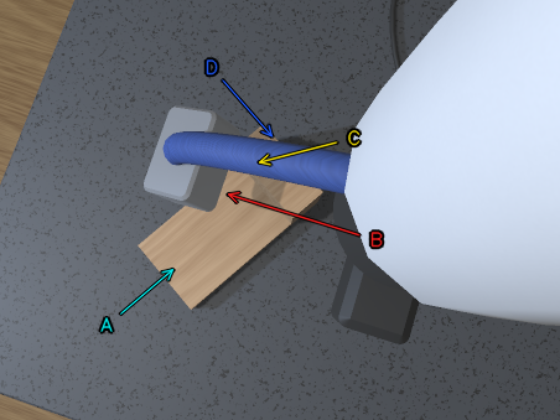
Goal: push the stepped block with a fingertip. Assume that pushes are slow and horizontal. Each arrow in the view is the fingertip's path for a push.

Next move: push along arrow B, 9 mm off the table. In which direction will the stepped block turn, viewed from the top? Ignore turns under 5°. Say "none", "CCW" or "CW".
CCW
